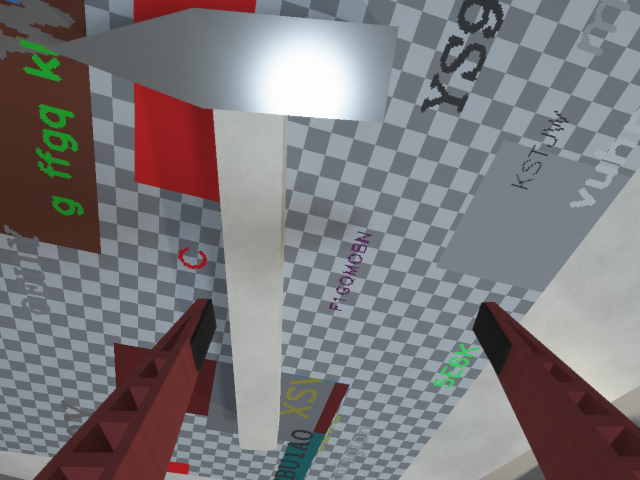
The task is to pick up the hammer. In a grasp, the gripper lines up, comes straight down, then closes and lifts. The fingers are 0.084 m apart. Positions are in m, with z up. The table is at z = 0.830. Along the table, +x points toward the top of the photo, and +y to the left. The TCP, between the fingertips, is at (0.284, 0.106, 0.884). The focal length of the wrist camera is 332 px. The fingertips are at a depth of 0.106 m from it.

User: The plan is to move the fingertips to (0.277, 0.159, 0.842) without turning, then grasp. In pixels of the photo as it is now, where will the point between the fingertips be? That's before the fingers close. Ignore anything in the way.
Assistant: (218, 261)

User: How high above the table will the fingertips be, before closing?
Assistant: 0.012 m

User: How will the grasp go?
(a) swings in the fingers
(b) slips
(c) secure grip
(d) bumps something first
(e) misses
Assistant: a
